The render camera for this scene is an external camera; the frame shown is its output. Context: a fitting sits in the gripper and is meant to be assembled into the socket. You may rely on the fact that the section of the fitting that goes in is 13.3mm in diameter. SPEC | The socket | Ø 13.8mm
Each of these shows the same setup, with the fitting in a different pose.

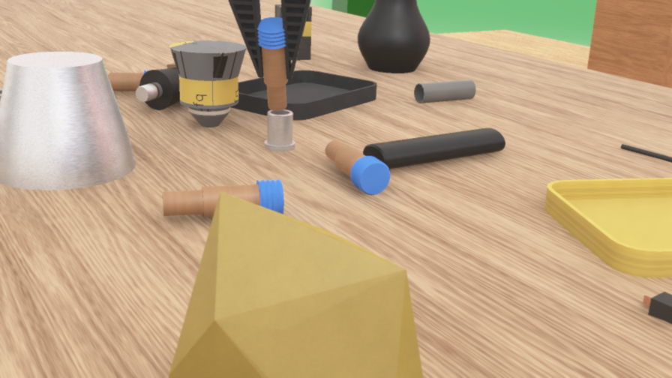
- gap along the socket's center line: 0.42 cm

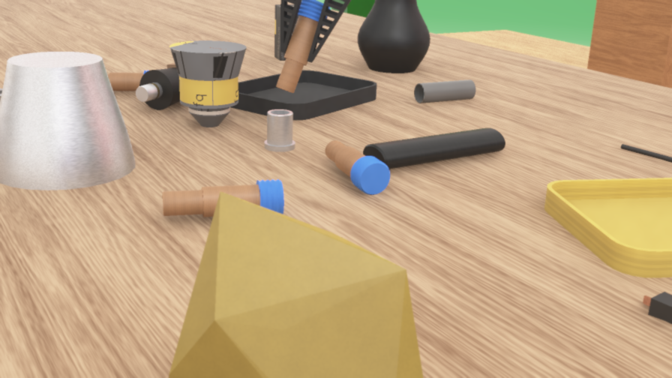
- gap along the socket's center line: 1.70 cm

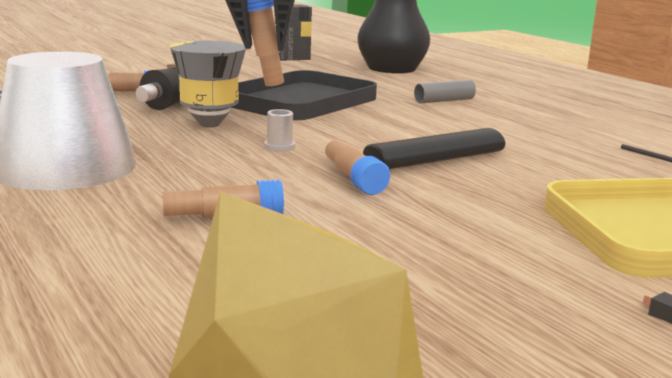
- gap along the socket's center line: 2.43 cm

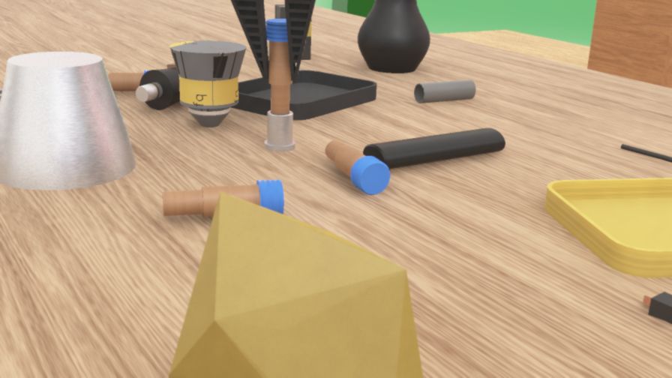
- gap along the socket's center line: 0.01 cm

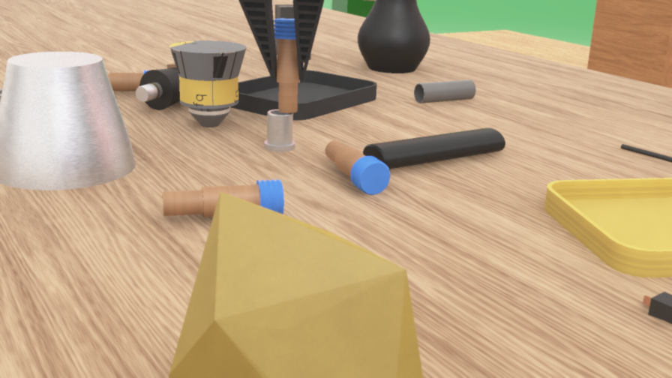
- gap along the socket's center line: 0.07 cm
